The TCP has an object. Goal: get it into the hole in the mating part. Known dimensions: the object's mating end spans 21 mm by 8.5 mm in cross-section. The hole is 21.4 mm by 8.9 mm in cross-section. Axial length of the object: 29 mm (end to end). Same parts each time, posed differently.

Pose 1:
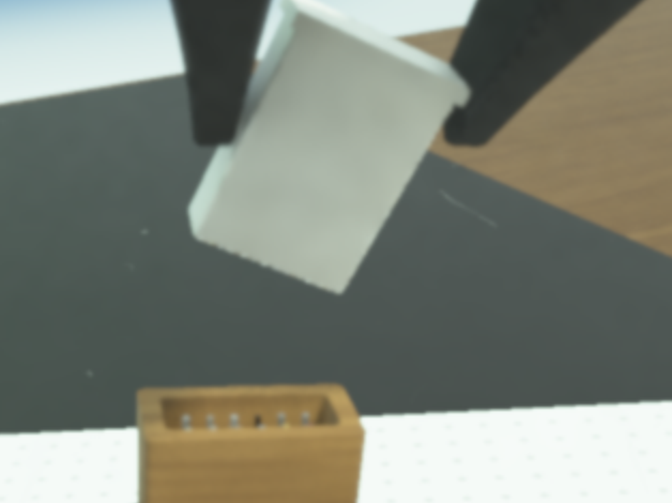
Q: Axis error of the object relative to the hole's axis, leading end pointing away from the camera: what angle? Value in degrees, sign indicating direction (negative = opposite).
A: 4
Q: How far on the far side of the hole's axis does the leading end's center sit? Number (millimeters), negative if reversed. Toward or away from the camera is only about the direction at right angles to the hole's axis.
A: 14.6
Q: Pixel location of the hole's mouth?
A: [248, 411]
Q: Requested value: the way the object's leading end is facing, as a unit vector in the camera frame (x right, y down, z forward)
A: [-0.41, 0.75, 0.51]
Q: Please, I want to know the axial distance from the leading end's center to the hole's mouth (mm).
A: 15.4

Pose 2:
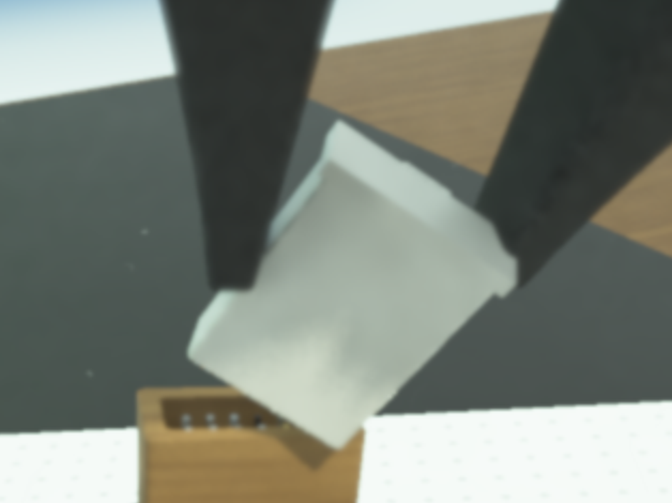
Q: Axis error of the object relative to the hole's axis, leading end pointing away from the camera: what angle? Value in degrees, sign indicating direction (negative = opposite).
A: 15
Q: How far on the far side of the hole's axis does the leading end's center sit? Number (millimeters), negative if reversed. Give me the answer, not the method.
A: -4.8
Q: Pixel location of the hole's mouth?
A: [248, 411]
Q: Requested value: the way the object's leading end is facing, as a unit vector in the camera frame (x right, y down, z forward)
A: [-0.49, 0.60, 0.63]
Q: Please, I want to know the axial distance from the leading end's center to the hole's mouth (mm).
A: 6.0

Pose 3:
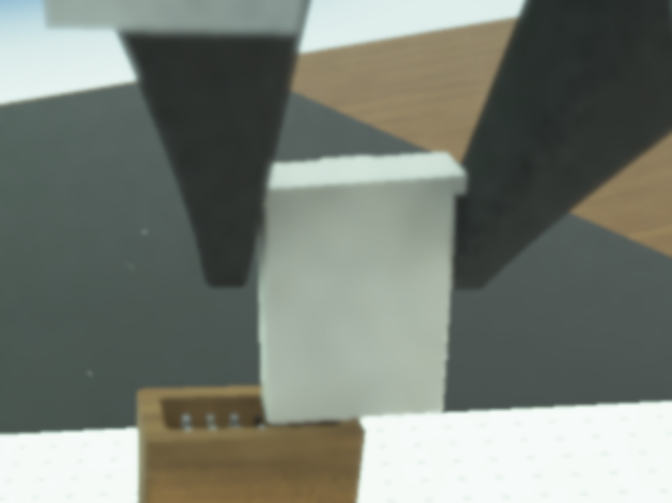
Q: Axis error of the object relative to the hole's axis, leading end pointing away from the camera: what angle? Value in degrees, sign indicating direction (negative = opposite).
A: 2
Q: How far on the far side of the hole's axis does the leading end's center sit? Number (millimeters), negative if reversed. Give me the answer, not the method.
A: 2.2
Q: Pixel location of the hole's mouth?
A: [248, 411]
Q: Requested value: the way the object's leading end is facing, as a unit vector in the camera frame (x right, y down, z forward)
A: [0.06, 0.87, 0.49]
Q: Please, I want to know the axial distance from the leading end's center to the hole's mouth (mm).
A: 1.1

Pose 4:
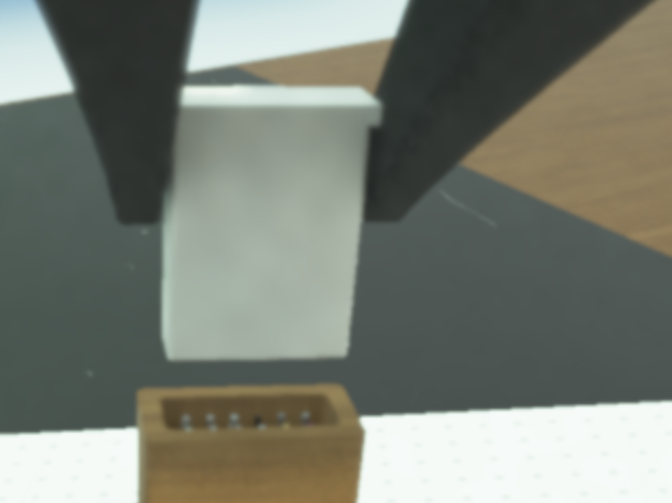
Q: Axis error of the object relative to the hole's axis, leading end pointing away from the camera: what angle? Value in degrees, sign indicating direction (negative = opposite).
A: 0
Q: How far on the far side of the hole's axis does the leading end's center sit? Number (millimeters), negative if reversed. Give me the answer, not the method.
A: 0.0
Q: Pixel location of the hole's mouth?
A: [248, 411]
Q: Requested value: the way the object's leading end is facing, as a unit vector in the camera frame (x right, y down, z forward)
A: [-0.02, 0.88, 0.47]
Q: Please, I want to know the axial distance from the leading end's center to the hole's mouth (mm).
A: 8.7

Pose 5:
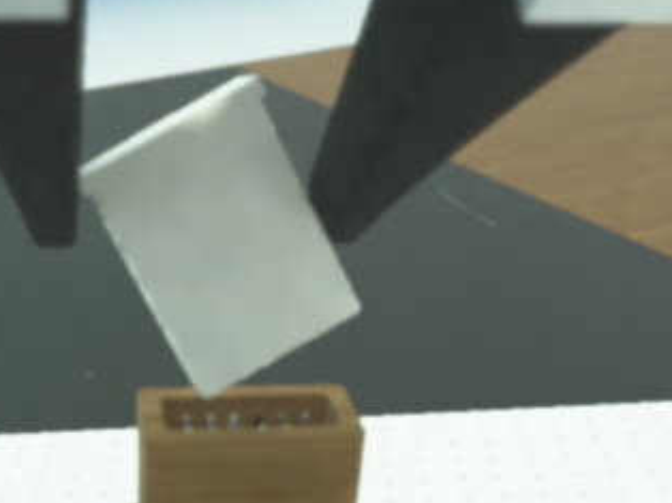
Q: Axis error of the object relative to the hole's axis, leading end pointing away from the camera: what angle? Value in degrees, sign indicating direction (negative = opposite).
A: -3
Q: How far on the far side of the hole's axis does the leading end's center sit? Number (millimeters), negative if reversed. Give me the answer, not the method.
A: 0.7
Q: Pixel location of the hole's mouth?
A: [248, 411]
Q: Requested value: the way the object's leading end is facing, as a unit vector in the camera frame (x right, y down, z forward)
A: [0.47, 0.82, 0.34]
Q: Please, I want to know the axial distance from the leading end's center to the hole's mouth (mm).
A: 8.3

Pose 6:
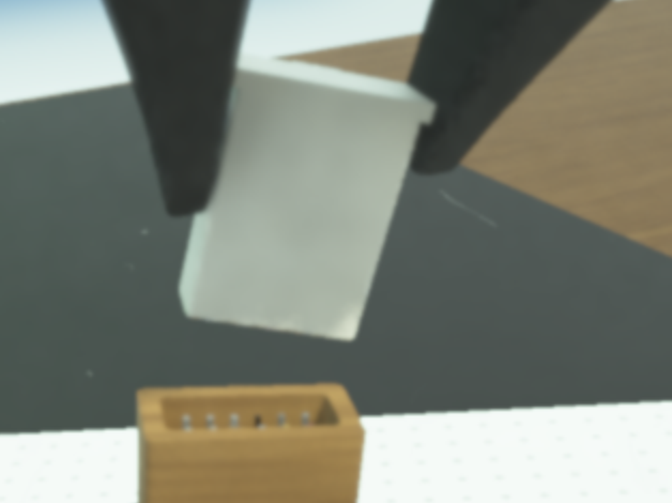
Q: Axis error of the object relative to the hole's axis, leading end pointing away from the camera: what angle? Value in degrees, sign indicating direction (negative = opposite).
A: 0
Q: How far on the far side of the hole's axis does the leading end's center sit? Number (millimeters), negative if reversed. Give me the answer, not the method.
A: 5.6
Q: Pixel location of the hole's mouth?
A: [248, 411]
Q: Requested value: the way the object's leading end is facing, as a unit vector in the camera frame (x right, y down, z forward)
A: [-0.20, 0.85, 0.48]
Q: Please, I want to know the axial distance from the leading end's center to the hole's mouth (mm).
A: 10.4

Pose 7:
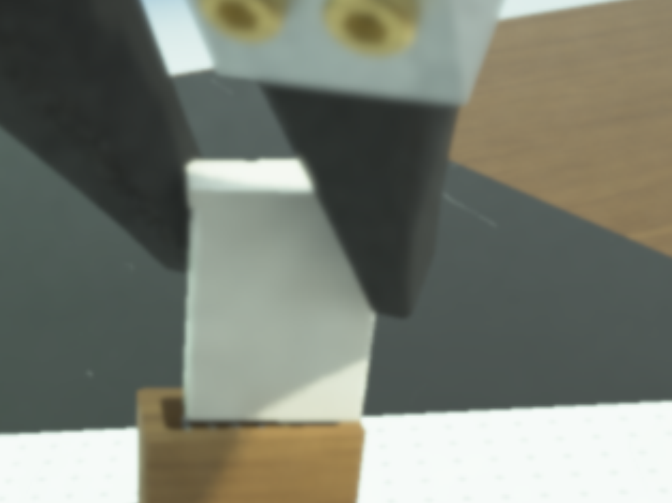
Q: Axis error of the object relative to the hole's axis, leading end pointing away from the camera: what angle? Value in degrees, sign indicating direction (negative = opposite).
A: 4
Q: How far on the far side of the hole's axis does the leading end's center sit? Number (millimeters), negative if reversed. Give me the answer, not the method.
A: 1.3
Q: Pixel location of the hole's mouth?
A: [248, 411]
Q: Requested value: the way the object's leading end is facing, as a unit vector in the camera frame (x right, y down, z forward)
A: [-0.03, 0.84, 0.54]
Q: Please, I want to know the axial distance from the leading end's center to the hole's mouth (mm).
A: 0.5

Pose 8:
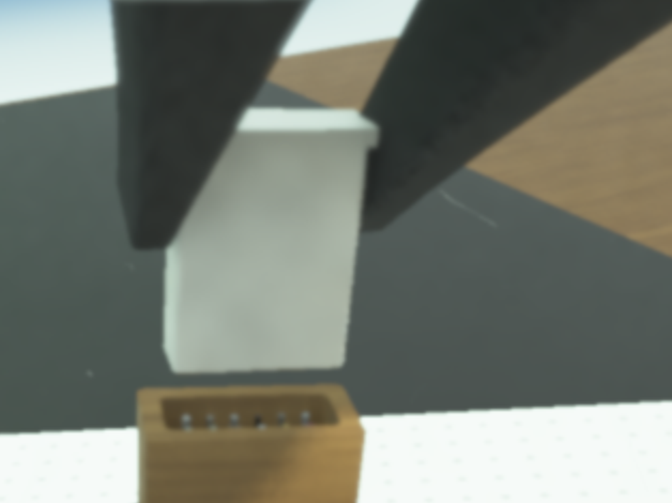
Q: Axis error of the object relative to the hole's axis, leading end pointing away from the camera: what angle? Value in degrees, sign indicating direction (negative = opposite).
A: 0
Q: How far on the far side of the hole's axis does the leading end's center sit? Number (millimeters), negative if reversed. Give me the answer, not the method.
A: 4.2
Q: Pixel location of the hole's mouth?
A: [248, 411]
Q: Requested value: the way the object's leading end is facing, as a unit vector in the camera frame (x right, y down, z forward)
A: [-0.03, 0.88, 0.48]
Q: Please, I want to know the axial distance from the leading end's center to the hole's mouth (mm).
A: 5.4
